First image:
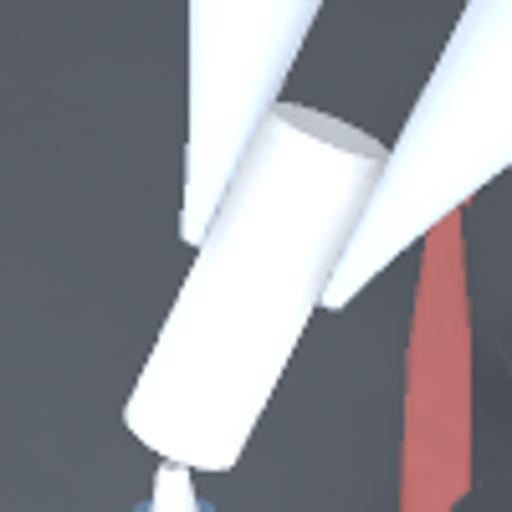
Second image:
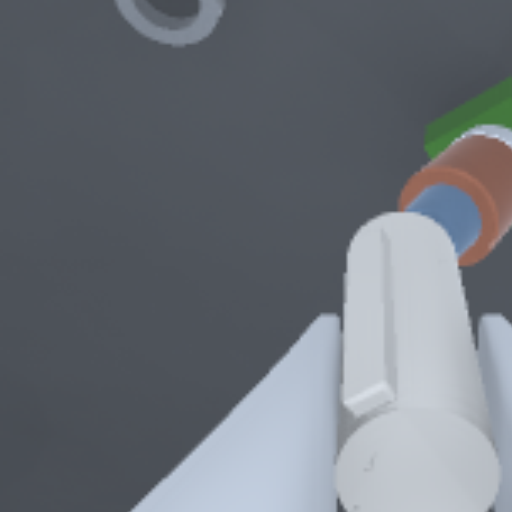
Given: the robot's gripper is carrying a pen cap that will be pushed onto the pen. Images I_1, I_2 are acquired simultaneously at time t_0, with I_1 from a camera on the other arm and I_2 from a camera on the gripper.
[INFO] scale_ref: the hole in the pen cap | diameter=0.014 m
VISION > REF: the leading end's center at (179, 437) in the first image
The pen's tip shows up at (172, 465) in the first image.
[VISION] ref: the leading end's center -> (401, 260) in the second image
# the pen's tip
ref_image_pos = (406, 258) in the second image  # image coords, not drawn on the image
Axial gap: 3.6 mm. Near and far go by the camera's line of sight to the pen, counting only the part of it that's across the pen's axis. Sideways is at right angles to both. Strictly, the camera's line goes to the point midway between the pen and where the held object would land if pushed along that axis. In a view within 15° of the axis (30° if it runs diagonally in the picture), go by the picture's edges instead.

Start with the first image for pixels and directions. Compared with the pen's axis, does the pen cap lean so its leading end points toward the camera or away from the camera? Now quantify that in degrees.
6 degrees away
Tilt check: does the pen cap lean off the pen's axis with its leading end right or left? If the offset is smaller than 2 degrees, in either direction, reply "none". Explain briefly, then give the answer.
Leading end at (179, 437)
30 mm back along its center line: (272, 247)
If it were straight, that would be at (170, 224)
The difference has a component of 100.3 px right
At about 7.77 px/mm, that's 100.3 / 7.77 = 12.9 mm
Its rear end leans asin(12.9 / 30) = 25° that way, so its leading end points left
Answer: left
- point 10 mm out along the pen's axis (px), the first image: (169, 396)
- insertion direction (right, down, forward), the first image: [0.09, 0.95, 0.28]
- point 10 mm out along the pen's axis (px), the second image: (378, 286)
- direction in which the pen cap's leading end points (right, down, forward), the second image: [0.00, -0.32, 0.95]
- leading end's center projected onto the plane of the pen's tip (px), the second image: (411, 251)
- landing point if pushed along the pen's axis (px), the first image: (180, 461)
